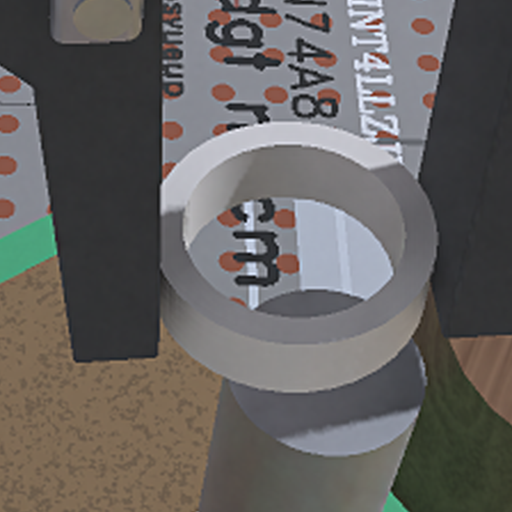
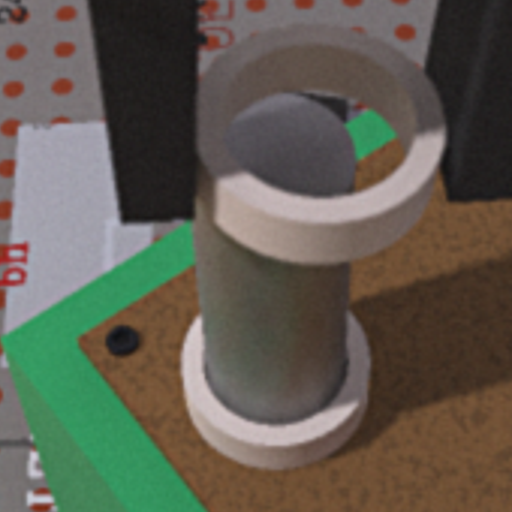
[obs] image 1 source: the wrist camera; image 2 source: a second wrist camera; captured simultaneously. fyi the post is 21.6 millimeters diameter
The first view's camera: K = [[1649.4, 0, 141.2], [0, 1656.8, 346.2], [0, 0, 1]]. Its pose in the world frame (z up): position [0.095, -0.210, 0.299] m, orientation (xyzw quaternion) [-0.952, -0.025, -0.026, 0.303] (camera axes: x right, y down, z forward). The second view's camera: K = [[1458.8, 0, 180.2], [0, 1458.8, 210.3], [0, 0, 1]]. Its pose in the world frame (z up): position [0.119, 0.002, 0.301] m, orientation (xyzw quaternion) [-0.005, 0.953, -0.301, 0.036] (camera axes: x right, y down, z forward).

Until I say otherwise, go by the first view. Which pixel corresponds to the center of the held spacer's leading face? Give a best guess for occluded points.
[287, 279]

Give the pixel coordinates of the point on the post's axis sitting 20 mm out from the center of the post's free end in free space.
[358, 253]

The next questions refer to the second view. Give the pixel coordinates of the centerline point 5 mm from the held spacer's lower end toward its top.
[314, 137]

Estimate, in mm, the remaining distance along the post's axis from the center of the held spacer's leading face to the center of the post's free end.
7.2 mm

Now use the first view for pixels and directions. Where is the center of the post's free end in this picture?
[326, 369]

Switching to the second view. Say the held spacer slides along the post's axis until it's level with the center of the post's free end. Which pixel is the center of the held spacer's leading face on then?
[311, 198]

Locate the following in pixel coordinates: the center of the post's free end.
[270, 157]

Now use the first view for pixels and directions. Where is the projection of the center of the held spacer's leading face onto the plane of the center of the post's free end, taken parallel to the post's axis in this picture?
[278, 319]

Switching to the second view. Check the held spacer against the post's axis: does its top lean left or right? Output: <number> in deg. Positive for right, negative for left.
4

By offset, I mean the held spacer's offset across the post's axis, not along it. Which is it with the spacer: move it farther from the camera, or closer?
Move it farther from the camera, 6.3 mm.

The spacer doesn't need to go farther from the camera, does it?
Yes, it does.

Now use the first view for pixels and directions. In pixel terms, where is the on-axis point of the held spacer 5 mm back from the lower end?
[291, 249]

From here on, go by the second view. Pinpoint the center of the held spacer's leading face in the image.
[311, 163]

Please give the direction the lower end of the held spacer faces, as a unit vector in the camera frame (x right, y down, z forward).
[0.00, 0.58, 0.82]

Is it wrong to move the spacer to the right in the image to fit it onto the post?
Yes

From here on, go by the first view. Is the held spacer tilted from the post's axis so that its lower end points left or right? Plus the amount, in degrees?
4 degrees right

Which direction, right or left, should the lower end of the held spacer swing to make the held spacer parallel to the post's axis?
Left
